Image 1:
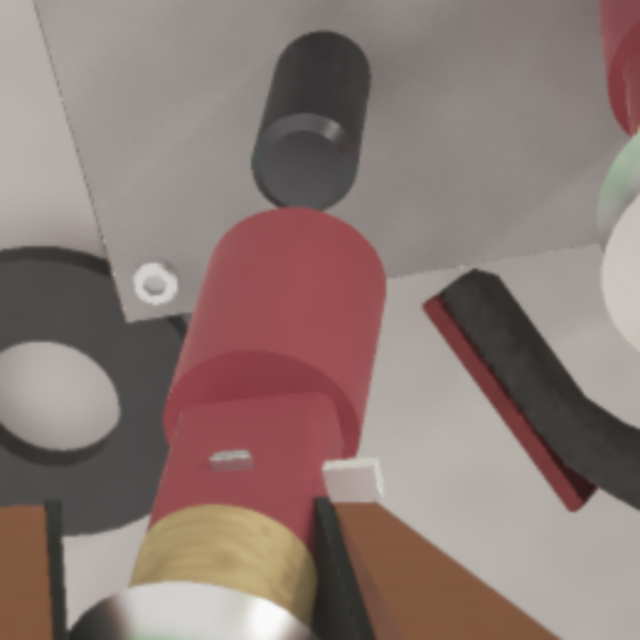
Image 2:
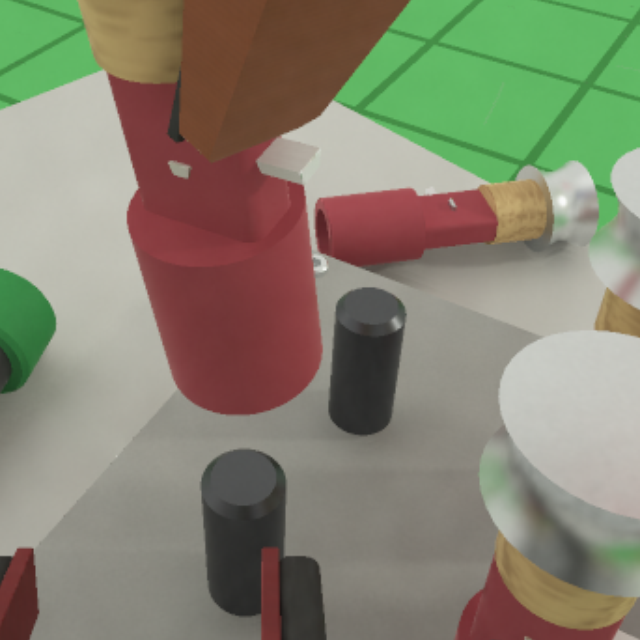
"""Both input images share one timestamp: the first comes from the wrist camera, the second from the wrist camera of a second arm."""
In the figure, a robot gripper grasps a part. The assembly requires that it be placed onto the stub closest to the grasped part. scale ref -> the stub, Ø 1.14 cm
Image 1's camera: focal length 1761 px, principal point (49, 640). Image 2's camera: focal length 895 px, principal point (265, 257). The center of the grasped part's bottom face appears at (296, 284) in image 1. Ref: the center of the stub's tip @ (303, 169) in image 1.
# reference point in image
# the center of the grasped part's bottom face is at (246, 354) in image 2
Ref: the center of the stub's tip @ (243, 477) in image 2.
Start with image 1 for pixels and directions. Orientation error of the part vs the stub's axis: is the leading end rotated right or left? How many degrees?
Right, 1°
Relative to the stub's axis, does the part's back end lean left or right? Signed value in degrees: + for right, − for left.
-1
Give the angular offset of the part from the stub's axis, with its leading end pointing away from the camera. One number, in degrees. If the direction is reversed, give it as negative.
-8
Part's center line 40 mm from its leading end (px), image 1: (228, 567)
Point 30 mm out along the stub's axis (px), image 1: (275, 302)
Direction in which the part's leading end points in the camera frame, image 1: [0.23, -0.71, 0.67]
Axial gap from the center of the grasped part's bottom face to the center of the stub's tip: 25.0 mm
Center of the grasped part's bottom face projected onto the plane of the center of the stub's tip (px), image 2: (248, 486)
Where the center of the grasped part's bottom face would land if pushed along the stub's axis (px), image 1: (317, 175)
